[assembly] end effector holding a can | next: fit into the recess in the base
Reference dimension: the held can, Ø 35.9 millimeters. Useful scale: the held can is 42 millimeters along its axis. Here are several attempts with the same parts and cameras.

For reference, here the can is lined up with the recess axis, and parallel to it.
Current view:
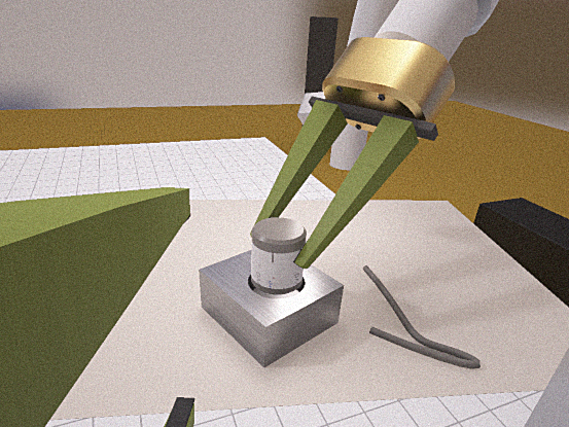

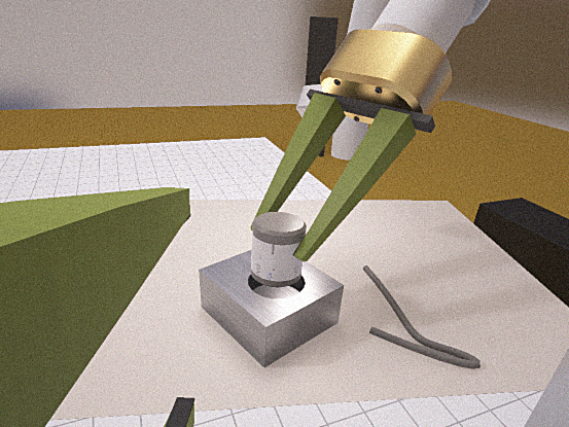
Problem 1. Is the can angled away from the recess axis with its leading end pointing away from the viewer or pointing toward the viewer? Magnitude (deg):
2 degrees toward
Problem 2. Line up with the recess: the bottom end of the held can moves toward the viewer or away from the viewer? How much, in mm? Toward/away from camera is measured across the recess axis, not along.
5.4 mm toward
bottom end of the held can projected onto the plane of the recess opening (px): (275, 276)
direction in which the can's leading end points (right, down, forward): [-0.08, 0.88, 0.47]
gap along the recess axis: 1.8 mm

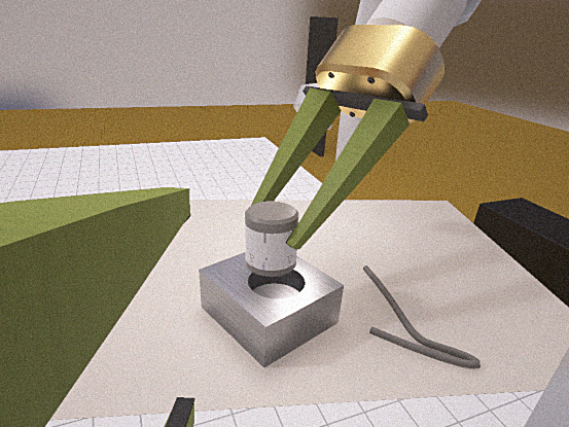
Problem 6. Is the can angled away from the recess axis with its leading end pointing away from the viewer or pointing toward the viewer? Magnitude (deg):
2 degrees toward
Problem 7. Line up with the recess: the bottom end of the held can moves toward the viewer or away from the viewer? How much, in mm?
7.9 mm toward
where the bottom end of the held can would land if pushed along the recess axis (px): (270, 274)
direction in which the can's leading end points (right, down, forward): [-0.03, 0.88, 0.48]
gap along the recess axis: 8.4 mm

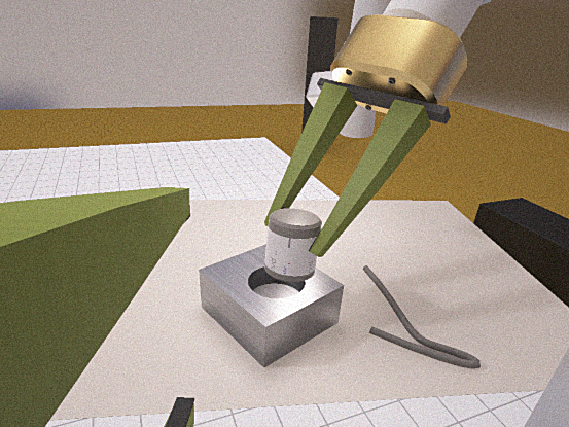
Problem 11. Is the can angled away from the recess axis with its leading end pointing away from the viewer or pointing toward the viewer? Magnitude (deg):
5 degrees toward
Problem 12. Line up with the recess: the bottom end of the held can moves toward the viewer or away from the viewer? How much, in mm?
7.6 mm toward
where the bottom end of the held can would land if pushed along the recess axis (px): (289, 275)
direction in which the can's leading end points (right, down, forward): [-0.10, 0.90, 0.42]
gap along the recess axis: 3.9 mm

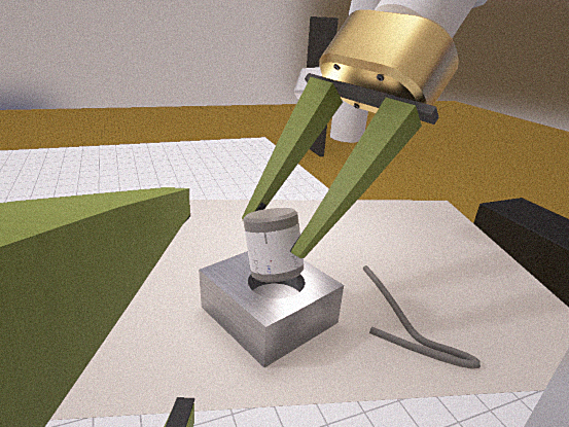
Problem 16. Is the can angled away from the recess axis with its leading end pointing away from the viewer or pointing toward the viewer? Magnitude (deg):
14 degrees toward
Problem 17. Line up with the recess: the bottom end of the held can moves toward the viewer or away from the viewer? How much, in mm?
6.1 mm away
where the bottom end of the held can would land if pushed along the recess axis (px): (277, 286)
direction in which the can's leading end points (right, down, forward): [0.12, 0.95, 0.27]
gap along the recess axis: 10.7 mm

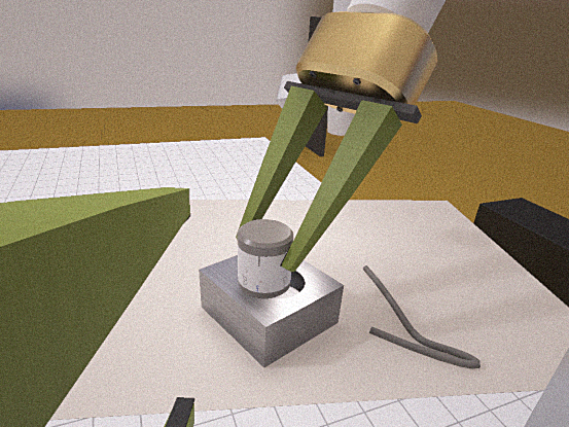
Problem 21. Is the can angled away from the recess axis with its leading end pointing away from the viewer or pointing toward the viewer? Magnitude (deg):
0 degrees
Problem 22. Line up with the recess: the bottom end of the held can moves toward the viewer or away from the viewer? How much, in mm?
6.5 mm away
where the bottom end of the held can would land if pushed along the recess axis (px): (264, 286)
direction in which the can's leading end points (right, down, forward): [-0.05, 0.86, 0.51]
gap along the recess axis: 1.6 mm

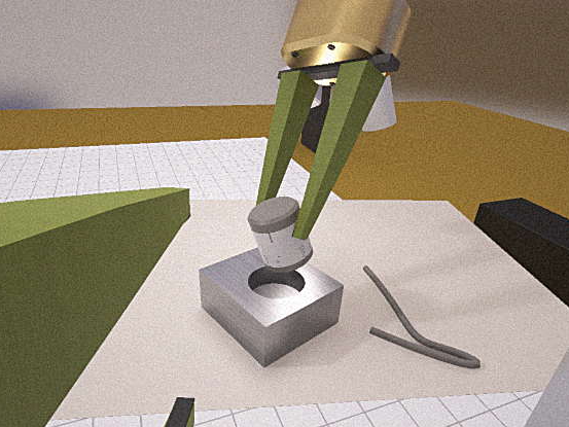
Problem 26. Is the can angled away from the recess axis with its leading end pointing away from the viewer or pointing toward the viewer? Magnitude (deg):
2 degrees away
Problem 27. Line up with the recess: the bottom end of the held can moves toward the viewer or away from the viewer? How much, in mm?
11.6 mm toward
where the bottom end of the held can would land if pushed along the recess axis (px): (288, 272)
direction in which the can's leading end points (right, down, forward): [0.29, 0.82, 0.50]
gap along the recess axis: 11.8 mm

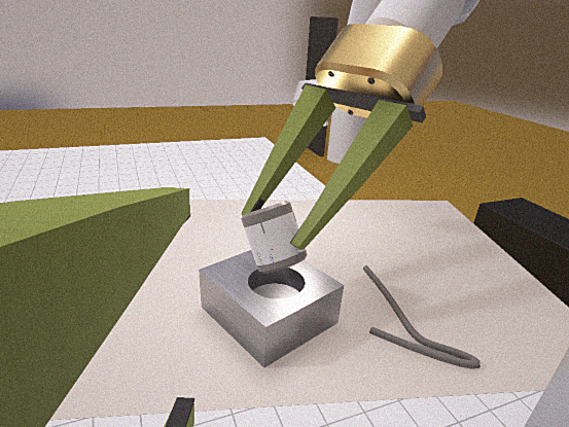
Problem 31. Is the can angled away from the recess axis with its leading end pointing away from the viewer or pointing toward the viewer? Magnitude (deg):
23 degrees toward
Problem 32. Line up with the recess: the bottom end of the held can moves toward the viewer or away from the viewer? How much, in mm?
4.1 mm toward
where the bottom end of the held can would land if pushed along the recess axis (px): (283, 278)
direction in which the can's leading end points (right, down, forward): [0.32, 0.94, 0.12]
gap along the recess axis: 11.2 mm
